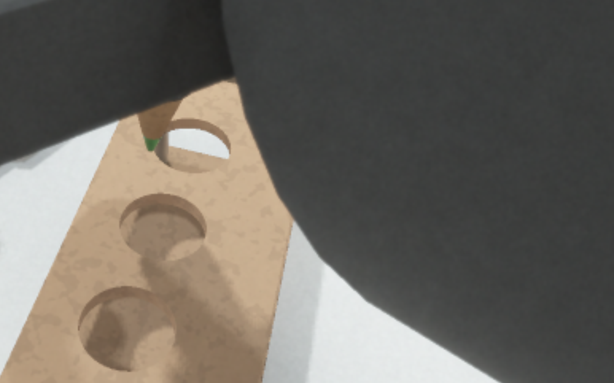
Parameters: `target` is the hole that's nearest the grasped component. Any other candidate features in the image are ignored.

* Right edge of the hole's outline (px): [206, 229]
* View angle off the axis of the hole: 42 degrees

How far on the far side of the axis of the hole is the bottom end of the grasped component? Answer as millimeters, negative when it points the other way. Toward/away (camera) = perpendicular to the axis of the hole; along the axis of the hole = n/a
7

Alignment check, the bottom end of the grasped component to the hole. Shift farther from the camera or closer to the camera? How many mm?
7 mm closer
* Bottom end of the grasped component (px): [150, 149]

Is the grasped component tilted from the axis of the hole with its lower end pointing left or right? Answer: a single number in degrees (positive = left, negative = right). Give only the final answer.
3

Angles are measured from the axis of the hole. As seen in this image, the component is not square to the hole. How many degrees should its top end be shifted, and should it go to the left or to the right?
3 degrees, to the left
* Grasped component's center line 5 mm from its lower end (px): [152, 128]
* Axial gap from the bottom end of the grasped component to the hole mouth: 12 mm
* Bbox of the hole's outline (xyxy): [119, 193, 206, 260]
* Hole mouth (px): [163, 225]
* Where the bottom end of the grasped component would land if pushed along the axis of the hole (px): [147, 197]
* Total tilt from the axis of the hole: 3 degrees
